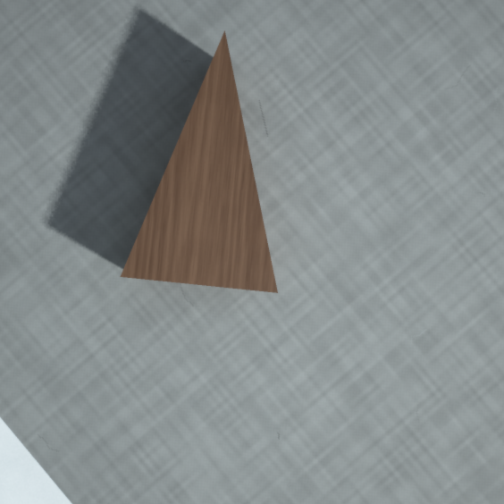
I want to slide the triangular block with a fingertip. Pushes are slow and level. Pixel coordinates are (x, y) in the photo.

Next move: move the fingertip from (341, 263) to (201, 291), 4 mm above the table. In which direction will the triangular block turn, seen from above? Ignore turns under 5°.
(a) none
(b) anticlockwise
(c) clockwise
c
